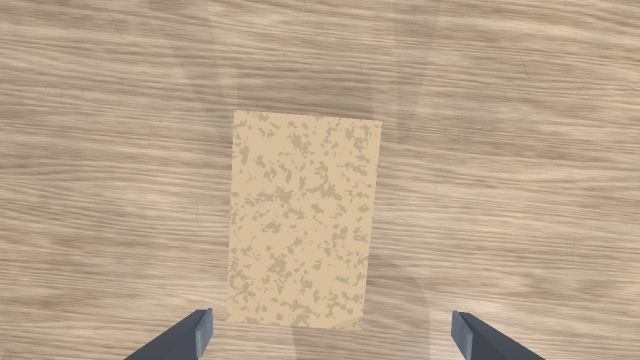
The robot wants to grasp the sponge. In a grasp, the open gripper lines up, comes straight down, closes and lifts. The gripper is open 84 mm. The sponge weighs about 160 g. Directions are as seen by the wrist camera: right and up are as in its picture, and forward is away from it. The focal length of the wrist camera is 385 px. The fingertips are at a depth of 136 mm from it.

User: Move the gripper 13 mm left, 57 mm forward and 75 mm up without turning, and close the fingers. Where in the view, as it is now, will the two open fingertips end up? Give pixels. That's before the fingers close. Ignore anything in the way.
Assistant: [219, 128] and [386, 129]

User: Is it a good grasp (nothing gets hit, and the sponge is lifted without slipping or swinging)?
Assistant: Yes.

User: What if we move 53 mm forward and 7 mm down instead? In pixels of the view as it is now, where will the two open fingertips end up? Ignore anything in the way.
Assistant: [243, 295] and [414, 297]
